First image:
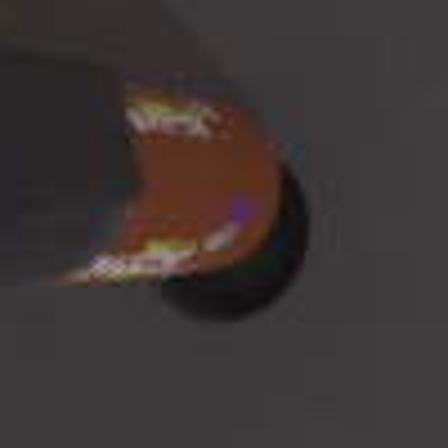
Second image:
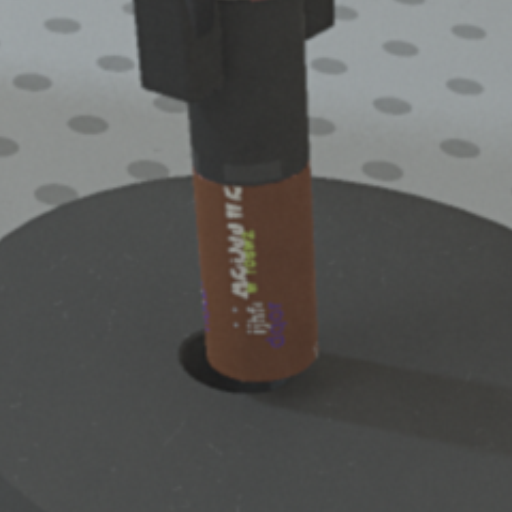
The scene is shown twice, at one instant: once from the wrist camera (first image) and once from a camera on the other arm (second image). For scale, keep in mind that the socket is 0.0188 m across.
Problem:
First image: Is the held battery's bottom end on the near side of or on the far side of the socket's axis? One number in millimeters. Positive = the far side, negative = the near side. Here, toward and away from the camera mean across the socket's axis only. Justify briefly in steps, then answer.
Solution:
The first image: tip at (196, 184), socket at (223, 231)
The second image: tip at (262, 352), socket at (237, 359)
Let g be the gap along the axis, d the offset away from the first image's camera, and s the offset downward in the first image
s ≈ -4.2 mm
In the first image it looks 3.7 mm out along the axis: 0.48 g + 0.88 d + 0.02 s = 3.7
In the second image it looks 1.6 mm out along the axis: 0.83 g + 0.26 d + 0.5 s = 1.6
Solving: g = 3.8 mm, d = 2.3 mm
=> 2.3
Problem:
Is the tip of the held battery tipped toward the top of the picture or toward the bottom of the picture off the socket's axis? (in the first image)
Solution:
Up
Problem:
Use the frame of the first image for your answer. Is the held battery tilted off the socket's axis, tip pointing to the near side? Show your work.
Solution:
Tip at (196, 184)
10 mm back along its center line: (155, 183)
If it were straight, that would be at (144, 171)
The difference has a component of 13.1 px to the near side
At about 9.2 px/mm, that's 13.1 / 9.2 = 1.4 mm
Its rear end leans asin(1.4 / 10) = 8° that way, so its tip points to the far side
=> No
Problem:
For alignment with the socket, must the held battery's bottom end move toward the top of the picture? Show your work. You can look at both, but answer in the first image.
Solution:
Tip at (196, 184), socket at (223, 231)
Gap along the axis ≈ 3.7 mm
Pushed straight in, it lands at (214, 189)
Its miss has a component of 39.5 px toward the top of the picture
Scale that way ≈ 9.33 px/mm
Offset = 39.5 / 9.33 = 4.2 mm
=> No
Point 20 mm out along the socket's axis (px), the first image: (118, 210)
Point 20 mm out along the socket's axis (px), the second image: (250, 256)
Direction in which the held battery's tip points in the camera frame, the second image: [0.08, 0.84, 0.54]
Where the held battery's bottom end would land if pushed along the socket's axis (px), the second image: (260, 371)
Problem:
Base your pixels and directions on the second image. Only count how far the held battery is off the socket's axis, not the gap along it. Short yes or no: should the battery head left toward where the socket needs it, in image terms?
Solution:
Yes
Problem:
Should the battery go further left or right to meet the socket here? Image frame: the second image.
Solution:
left
